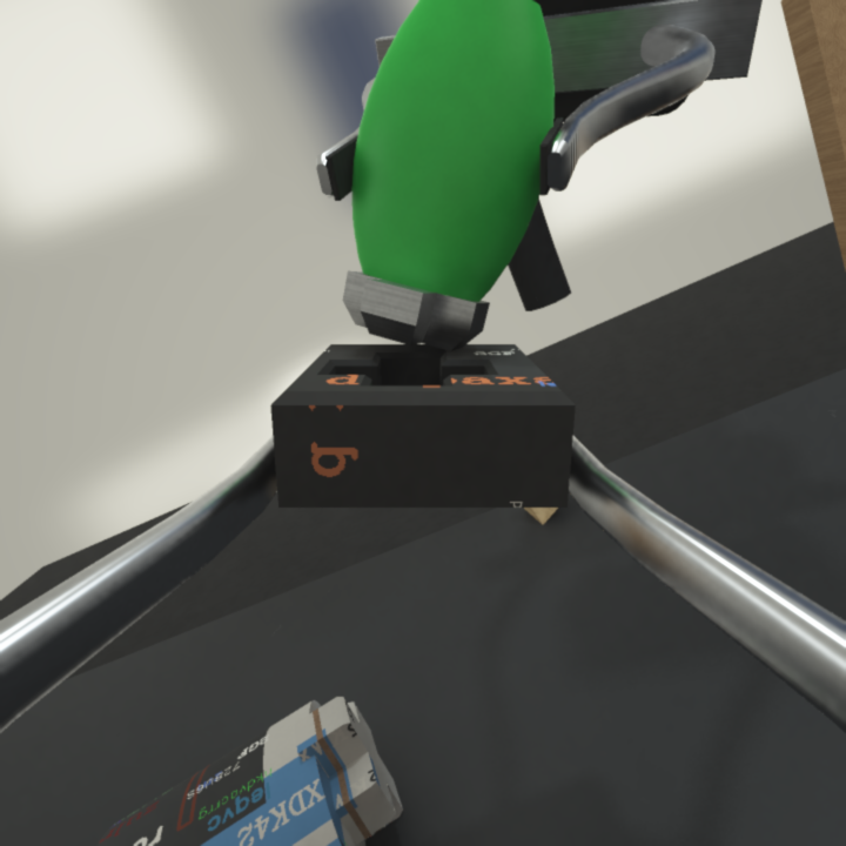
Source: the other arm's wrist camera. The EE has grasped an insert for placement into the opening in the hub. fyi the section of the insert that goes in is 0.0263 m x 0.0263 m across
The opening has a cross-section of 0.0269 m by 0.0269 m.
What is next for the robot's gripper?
Swing the insert's back end 12.4° left, pivoting on its tip. Roll it 20.1° counterclockwise, as seen from its back end. Move the insert 18.6 mm closer to the camera. Then push it straight in.
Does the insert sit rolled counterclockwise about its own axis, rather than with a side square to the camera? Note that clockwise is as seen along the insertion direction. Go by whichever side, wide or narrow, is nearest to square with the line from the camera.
no
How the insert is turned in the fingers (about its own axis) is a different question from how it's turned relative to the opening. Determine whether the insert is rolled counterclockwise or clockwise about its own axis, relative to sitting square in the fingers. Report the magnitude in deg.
counterclockwise, 0.4°
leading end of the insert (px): (409, 336)
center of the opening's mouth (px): (408, 366)
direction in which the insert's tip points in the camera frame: [-0.22, 0.93, 0.29]
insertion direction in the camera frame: [0.00, 0.96, 0.29]
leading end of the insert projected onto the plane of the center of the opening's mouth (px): (409, 348)
